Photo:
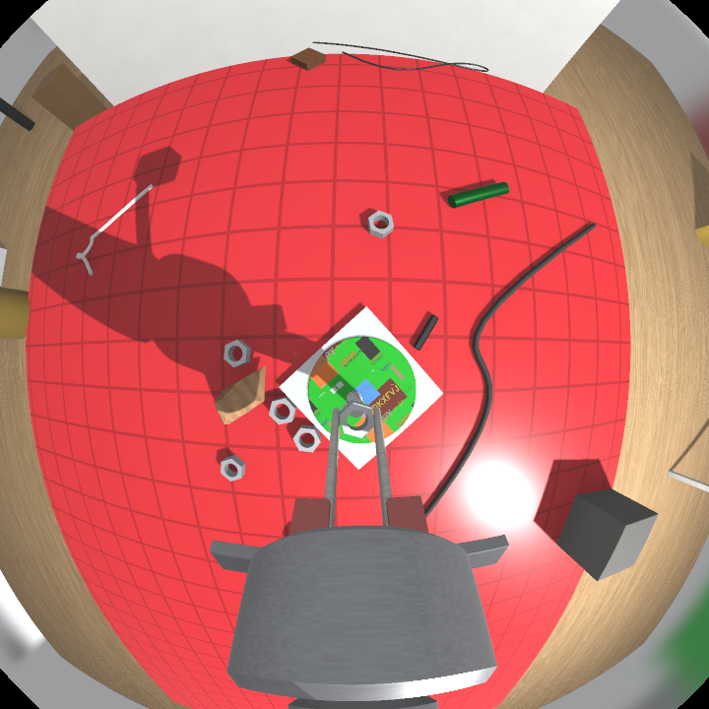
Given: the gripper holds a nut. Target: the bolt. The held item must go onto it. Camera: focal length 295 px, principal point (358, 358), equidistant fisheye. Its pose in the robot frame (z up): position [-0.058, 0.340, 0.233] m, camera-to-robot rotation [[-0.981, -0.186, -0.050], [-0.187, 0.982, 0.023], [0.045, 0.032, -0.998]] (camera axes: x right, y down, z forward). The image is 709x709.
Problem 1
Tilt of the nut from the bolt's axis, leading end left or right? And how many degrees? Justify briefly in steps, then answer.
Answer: Leading end at (355, 417)
10 mm back along its center line: (357, 420)
If it were straight, that would be at (356, 420)
The difference has a component of 1.5 px right
At about 1.7 px/mm, that's 1.5 / 1.7 = 0.9 mm
Its back end leans asin(0.9 / 10) = 5° that way, so its leading end points left
Answer: 5° left
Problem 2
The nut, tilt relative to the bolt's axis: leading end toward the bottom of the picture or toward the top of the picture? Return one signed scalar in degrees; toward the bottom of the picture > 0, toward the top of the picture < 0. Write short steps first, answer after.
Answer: Leading end at (355, 417)
10 mm back along its center line: (357, 420)
If it were straight, that would be at (356, 420)
The difference has a component of 0.4 px toward the top of the picture
At about 1.64 px/mm, that's 0.4 / 1.64 = 0.2 mm
Its back end leans asin(0.2 / 10) = 1° that way, so its leading end points toward the bottom of the picture
Answer: 1
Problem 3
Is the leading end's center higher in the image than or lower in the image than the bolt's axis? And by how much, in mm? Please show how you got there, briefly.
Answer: Leading end at (355, 417), bolt at (356, 408)
Gap along the axis ≈ 5.9 mm
Pushed straight on, it lands at (355, 414)
Its miss has a component of 6.1 px toward the bottom of the picture
Scale that way ≈ 1.52 px/mm
Offset = 6.1 / 1.52 = 4.0 mm
Answer: 4.0 mm lower
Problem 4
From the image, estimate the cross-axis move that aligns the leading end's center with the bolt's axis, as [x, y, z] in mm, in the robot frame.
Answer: [0.2, -4.0, 0.0]
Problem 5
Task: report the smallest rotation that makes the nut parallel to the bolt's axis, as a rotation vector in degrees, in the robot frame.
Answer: [-2, 5, 0]
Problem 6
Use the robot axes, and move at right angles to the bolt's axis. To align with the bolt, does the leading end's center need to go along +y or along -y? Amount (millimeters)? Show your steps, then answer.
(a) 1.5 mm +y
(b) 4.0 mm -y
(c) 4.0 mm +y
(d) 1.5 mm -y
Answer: Move right ≈ 0.5 mm, along [-0.98, -0.19, 0.00]
Move toward the bottom of the picture ≈ -4.0 mm, along [-0.19, 0.98, 0.00]
y: 0.5 × -0.19 + -4.0 × 0.98 = -4.0 mm
Answer: b
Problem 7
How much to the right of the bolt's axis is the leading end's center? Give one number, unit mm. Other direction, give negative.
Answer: -0.5
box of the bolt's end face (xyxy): [347, 400, 365, 417]
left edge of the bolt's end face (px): (347, 408)
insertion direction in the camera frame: [-0.04, -0.03, 1.00]
